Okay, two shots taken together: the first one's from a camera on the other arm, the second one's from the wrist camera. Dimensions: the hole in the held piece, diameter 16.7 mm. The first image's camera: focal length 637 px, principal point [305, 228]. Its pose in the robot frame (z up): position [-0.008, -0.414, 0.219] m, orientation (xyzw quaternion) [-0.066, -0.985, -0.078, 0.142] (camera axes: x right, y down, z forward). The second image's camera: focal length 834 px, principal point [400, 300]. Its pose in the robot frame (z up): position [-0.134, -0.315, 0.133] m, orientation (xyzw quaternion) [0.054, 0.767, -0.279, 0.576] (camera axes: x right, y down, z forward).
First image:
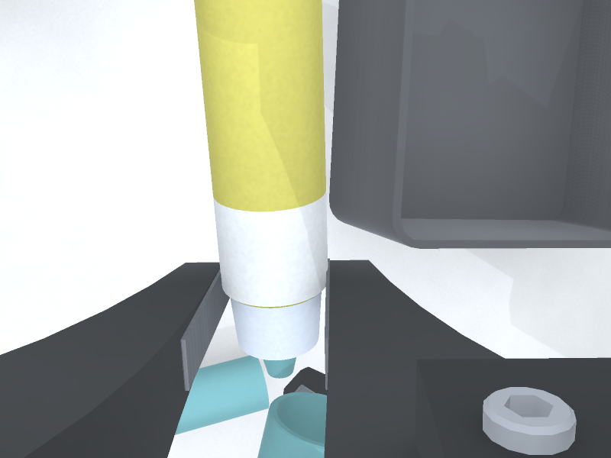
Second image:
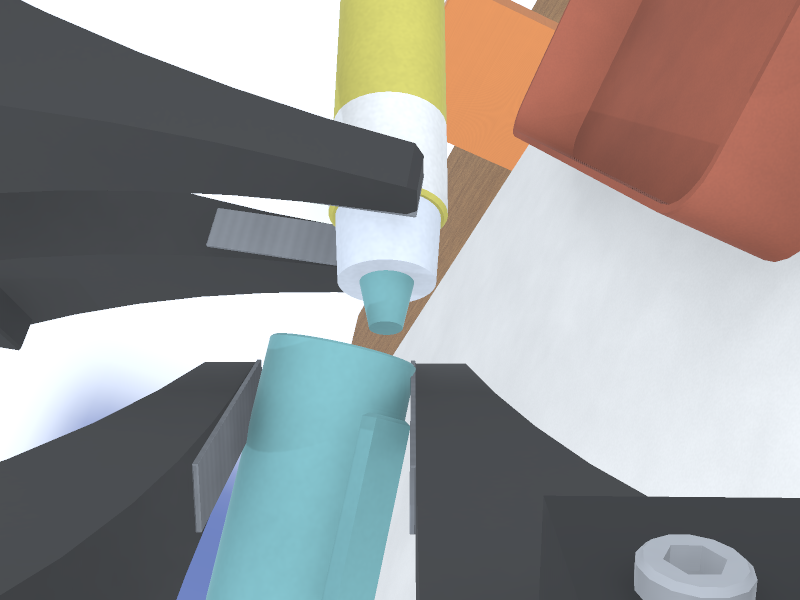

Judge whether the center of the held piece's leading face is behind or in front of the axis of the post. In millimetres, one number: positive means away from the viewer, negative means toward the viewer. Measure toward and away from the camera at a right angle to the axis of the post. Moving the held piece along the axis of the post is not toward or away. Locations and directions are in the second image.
-7.2

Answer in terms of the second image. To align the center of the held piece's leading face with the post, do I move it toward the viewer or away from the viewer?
away

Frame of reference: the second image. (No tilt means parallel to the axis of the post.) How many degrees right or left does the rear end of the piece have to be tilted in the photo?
11° right.

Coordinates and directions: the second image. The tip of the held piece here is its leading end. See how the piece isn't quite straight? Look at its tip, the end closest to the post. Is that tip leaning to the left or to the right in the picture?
Right

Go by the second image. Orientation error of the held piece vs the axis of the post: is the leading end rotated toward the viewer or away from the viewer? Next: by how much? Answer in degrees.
toward, 15°
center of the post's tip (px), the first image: [280, 370]
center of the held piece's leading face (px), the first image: [322, 418]
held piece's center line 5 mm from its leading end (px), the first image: [316, 443]
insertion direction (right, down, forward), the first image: [-0.03, -0.92, -0.40]
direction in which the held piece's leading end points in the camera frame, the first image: [0.22, -0.95, -0.20]
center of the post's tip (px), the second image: [385, 328]
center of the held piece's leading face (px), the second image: [343, 351]
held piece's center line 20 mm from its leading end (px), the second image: [308, 505]
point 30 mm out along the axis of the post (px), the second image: [381, 546]
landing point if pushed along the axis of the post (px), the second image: [345, 305]
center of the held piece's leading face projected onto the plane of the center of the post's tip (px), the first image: [321, 387]

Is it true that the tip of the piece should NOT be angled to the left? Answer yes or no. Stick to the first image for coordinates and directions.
no

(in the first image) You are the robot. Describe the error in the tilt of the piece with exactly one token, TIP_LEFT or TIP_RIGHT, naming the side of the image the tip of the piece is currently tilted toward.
TIP_RIGHT
